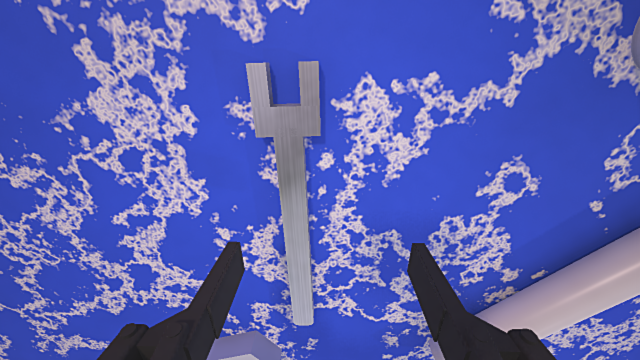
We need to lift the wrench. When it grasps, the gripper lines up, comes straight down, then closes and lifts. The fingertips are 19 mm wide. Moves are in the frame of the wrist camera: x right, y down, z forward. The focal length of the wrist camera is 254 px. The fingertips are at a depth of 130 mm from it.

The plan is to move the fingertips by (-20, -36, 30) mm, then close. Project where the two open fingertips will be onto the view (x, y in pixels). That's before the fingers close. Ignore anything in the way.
(226, 184) and (361, 184)

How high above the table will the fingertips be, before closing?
7 mm

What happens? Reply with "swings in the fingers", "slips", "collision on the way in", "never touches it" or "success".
success

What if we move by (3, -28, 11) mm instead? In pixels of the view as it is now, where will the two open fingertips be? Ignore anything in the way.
(253, 200) and (407, 201)

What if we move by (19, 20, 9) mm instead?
(283, 287) and (438, 288)
